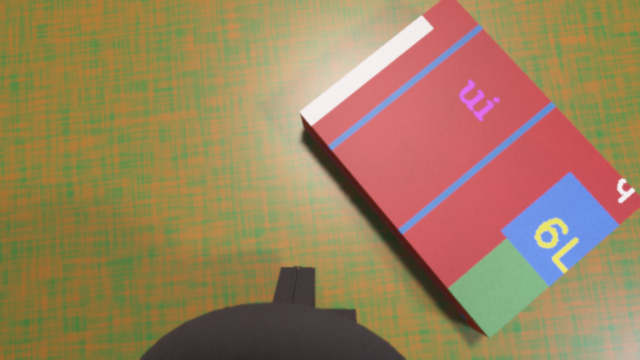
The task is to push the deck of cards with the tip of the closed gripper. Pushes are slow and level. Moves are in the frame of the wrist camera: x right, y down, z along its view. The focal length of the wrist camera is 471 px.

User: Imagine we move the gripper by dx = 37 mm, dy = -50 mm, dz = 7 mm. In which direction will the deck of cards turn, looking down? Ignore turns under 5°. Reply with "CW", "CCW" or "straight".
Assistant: CW

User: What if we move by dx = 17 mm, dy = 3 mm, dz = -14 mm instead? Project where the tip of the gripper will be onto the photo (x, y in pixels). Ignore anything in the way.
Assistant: [356, 319]

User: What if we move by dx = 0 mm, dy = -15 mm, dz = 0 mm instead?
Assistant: [298, 247]
